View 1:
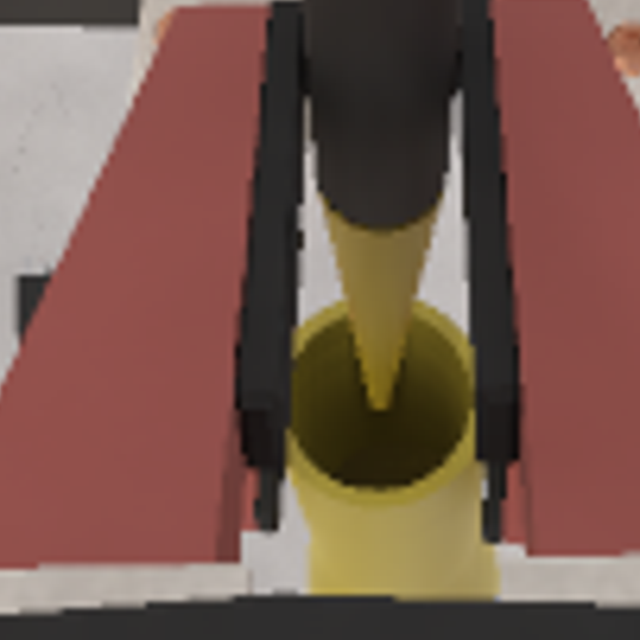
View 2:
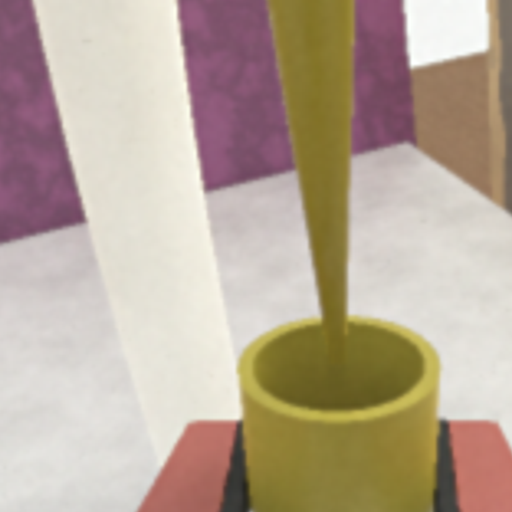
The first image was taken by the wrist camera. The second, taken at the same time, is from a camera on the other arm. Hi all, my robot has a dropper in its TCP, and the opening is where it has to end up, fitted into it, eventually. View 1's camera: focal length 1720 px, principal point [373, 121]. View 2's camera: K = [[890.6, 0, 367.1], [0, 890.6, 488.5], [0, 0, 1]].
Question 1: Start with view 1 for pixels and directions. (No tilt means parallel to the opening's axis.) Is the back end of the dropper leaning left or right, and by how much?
Right, 3°

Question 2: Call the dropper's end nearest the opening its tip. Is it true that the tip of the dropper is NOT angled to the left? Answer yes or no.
no

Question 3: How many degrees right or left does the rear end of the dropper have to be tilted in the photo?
3° left.

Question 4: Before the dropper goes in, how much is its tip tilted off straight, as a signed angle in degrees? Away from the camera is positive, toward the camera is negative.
-2°
